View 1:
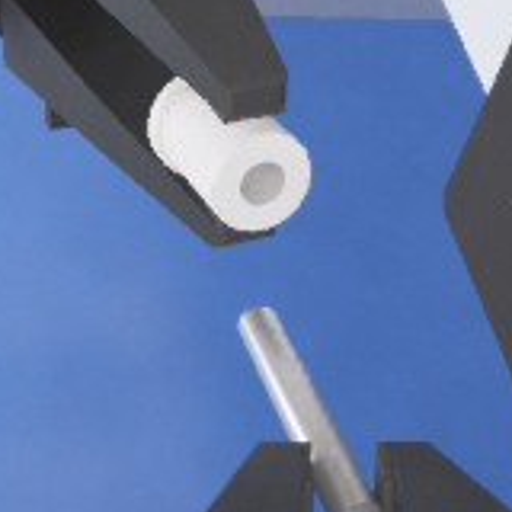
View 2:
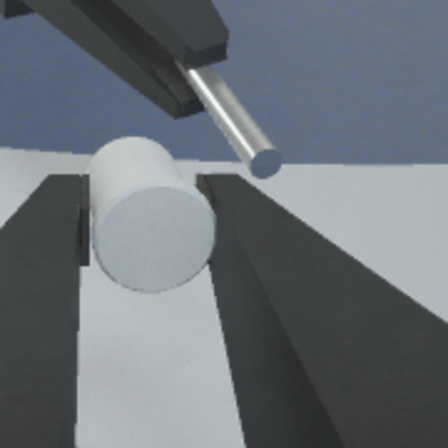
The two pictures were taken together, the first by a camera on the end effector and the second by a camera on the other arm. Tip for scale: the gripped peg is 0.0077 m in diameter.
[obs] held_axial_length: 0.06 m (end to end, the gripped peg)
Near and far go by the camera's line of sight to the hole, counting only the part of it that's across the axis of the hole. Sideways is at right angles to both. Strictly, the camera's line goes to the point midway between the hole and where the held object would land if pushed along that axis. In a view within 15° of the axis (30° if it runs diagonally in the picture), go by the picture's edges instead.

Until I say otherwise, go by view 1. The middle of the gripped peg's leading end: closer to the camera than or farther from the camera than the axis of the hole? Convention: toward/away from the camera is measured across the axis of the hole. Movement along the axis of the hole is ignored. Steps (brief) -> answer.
View 1: tip at [258, 324], hole at [262, 184]
View 2: tip at [266, 164], hole at [130, 180]
Let g be the gap along the axis, d the offset away from view 1's camera, and s the offset to the right in view 1
s ≈ -17.6 mm
In view 1 it looks 18.9 mm out along the axis: 0.6 g + 0.8 d + 0.06 s = 18.9
In view 2 it looks -8.6 mm out along the axis: 0.39 g - 0.75 d - 0.53 s = -8.6
Solving: g = 0.8 mm, d = 24.3 mm
Answer: Farther

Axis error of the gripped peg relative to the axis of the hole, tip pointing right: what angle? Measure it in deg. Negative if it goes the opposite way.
6

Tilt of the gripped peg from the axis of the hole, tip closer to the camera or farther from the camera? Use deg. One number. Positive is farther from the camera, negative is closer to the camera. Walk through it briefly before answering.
Tip at [258, 324]
50 mm back along its center line: [338, 482]
If it were straight, that would be at [388, 486]
The difference has a component of 31.5 px closer to the camera
At about 3.88 px/mm, that's 31.5 / 3.88 = 8.1 mm
Its back end leans asin(8.1 / 50) = 9° that way, so its tip points farther from the camera
Answer: 9

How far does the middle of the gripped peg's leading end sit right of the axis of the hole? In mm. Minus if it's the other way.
-17.6
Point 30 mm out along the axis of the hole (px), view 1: [341, 266]
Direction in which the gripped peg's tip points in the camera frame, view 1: [-0.27, -0.30, 0.92]
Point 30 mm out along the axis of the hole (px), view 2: [112, 135]
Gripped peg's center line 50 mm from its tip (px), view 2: [199, 72]
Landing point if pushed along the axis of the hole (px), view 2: [267, 165]
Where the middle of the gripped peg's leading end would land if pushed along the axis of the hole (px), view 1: [255, 321]
